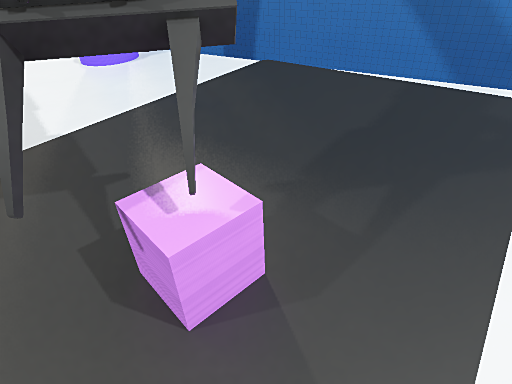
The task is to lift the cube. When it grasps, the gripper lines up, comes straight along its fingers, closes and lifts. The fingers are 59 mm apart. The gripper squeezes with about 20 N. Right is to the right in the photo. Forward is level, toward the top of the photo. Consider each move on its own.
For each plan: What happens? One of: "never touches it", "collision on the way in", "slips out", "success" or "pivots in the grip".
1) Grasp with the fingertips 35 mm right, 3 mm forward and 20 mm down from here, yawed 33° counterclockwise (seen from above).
success
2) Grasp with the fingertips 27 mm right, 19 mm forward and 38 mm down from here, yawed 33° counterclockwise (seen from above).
success
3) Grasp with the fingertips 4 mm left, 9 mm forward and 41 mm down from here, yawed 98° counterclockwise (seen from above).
slips out
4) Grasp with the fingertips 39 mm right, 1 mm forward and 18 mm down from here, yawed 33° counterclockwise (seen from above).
success
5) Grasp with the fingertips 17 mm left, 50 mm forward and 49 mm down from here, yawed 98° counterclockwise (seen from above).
never touches it
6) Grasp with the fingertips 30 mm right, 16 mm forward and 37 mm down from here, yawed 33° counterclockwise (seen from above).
success
